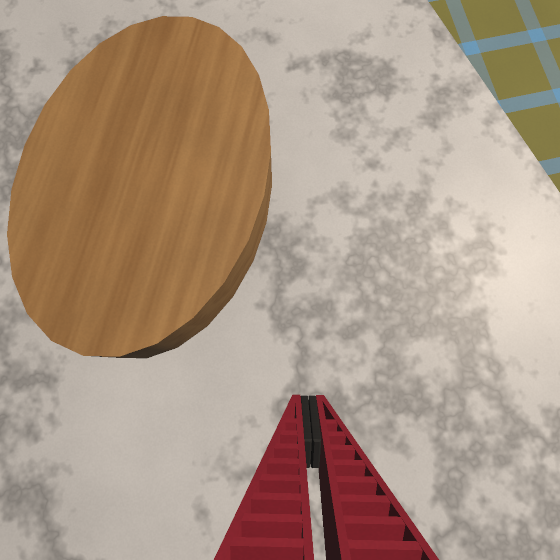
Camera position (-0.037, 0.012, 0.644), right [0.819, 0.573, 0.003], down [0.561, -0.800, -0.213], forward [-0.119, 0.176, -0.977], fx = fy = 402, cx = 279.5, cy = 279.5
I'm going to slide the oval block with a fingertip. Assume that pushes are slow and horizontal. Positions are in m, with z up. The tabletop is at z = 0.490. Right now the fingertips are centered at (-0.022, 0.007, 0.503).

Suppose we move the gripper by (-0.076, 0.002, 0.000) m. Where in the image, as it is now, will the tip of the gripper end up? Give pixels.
(134, 277)

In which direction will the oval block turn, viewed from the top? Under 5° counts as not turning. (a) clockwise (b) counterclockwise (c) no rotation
a

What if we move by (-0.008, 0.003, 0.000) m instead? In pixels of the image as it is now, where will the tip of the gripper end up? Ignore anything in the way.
(293, 387)
